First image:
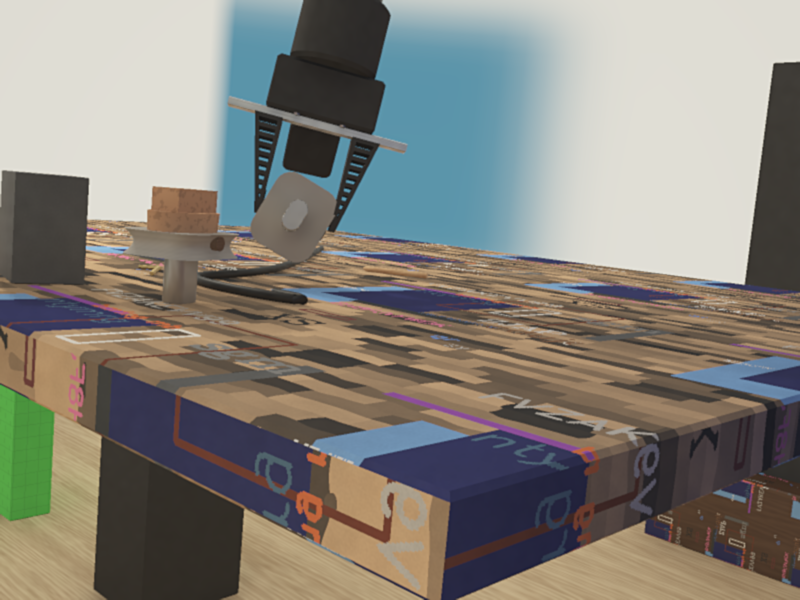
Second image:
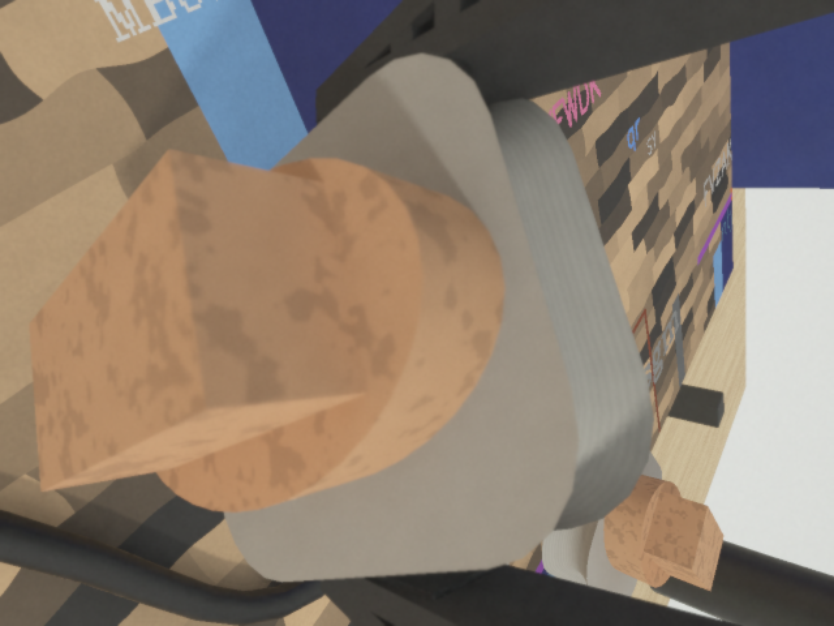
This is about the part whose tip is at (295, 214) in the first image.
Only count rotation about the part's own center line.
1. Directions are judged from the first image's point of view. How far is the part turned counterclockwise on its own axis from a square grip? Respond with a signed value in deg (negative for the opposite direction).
-17
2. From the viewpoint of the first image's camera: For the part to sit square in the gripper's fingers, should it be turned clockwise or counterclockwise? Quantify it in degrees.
Counterclockwise, 17 degrees
